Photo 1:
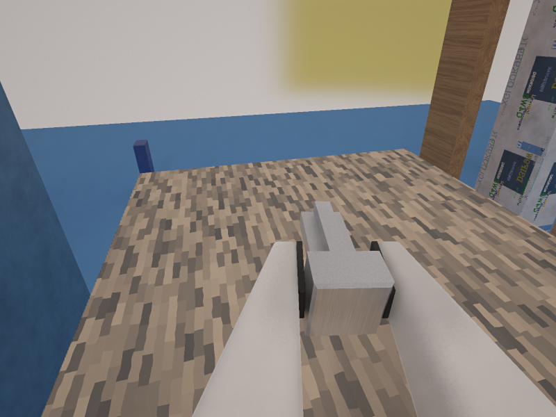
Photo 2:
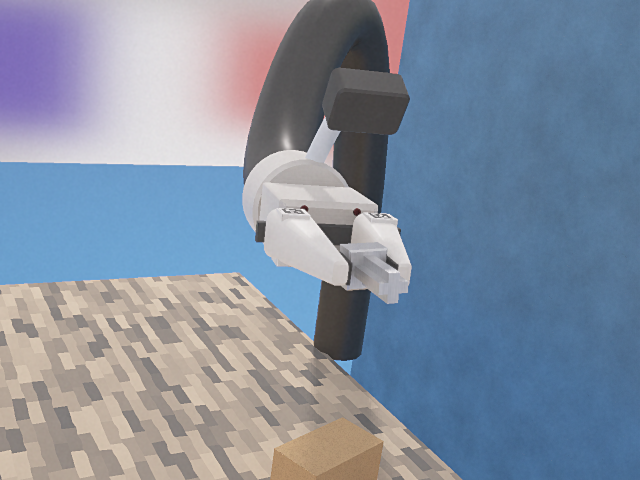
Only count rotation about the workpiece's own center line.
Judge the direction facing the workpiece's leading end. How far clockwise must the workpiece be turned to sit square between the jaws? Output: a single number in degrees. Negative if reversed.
4
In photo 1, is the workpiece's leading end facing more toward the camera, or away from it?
Away
